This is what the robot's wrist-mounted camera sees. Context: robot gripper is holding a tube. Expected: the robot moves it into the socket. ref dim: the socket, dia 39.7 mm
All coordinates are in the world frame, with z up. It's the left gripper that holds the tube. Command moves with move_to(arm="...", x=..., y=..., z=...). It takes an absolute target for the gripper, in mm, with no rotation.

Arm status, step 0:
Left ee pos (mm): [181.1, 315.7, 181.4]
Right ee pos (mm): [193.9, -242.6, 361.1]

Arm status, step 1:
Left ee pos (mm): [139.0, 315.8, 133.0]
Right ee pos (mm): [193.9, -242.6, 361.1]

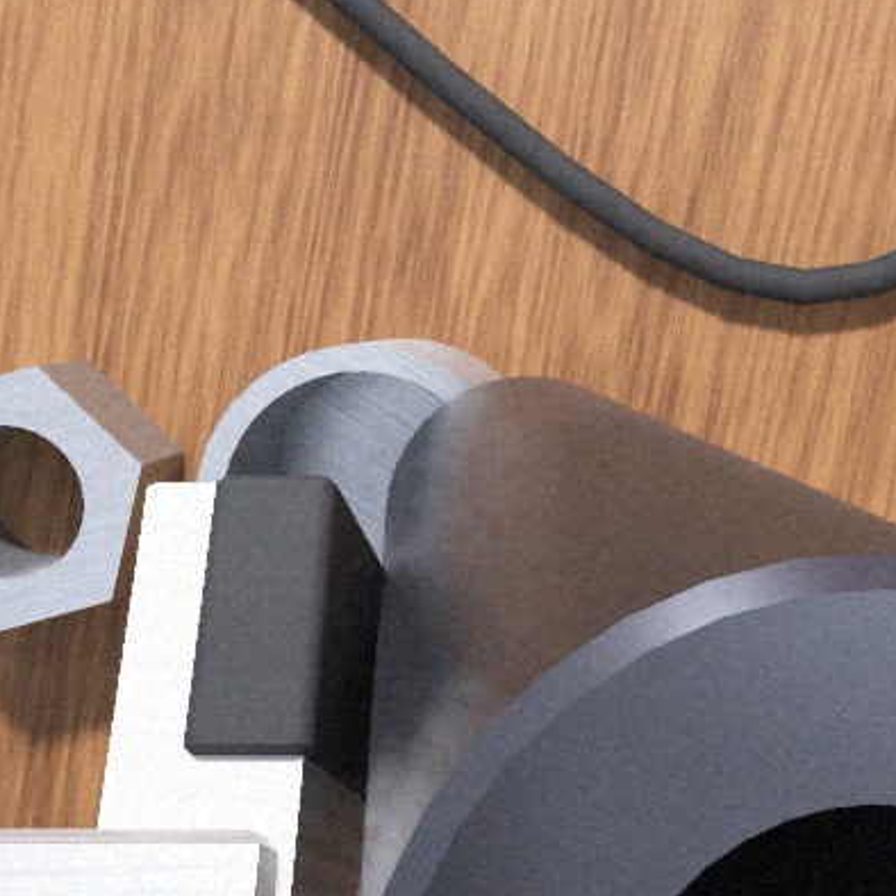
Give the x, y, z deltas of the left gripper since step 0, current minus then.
[-42.1, 0.1, -48.4]
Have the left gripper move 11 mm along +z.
move_to(arm="left", x=139.0, y=315.8, z=144.0)
